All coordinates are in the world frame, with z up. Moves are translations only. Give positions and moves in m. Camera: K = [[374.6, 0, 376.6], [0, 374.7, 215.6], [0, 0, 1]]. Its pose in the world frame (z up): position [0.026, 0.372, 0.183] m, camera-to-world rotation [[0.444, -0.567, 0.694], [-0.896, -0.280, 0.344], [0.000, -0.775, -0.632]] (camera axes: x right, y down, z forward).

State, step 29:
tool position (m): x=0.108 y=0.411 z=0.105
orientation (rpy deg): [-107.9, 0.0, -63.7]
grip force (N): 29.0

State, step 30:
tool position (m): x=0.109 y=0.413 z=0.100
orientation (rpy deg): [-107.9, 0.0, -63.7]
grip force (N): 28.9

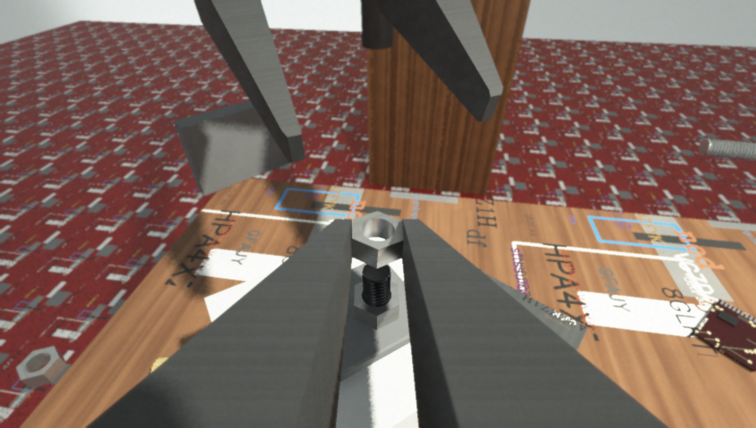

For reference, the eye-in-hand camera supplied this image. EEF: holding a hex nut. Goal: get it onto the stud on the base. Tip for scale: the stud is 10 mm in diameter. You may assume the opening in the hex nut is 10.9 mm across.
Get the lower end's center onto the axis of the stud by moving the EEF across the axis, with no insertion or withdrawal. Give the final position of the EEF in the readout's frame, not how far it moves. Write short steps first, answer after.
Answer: Now at x=0.109 y=0.413 z=0.100
Move by x=-0.002 y=-0.001 z=0.000
x: 0.109 - 0.002 = 0.107
y: 0.413 - 0.001 = 0.412
z: 0.100 + 0.000 = 0.100
Answer: x=0.107 y=0.412 z=0.100
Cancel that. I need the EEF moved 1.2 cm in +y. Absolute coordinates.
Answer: x=0.109 y=0.425 z=0.100
